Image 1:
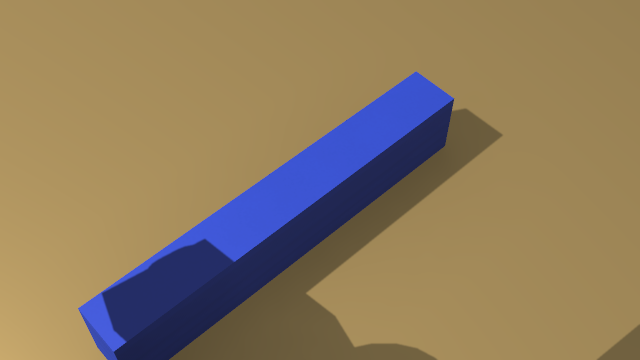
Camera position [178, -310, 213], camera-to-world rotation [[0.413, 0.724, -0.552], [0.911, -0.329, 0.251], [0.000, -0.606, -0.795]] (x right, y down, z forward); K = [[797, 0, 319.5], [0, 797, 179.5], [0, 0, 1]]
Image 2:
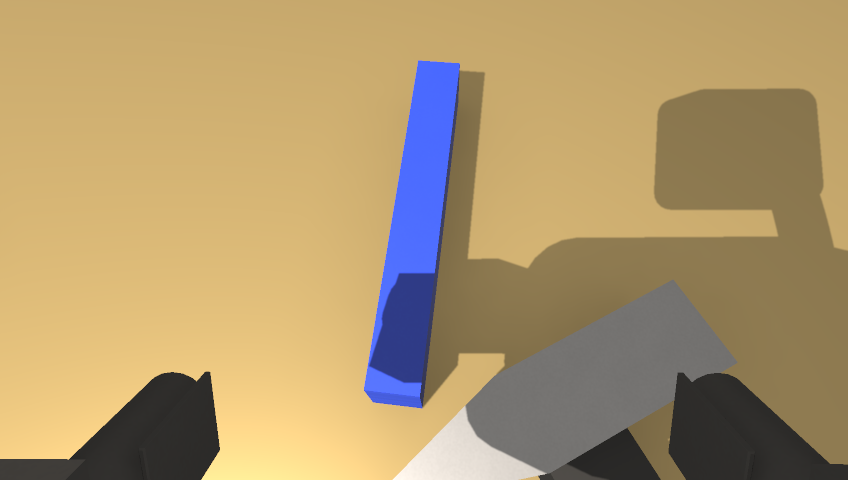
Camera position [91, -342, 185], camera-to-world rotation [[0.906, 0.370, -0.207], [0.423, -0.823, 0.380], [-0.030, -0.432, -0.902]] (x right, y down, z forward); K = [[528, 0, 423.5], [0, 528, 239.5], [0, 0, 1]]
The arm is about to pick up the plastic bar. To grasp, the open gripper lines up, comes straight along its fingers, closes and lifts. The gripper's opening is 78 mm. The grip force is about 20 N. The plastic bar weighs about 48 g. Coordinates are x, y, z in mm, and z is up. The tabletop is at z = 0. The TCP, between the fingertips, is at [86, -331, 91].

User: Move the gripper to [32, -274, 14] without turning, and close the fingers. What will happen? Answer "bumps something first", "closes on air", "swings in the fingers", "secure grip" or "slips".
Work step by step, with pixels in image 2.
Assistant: Open fingertips: [263, 231] and [477, 229]
Their height above the table: 14 mm
Way in: clear.
The fingers overlap it by 20 mm from their tips.
Width at the pads: 20 mm
Once gripped, the pads press on it head-on.
Weight: about 48 g
Center of mass: [420, 218]
The pads can hold that.
Answer: secure grip
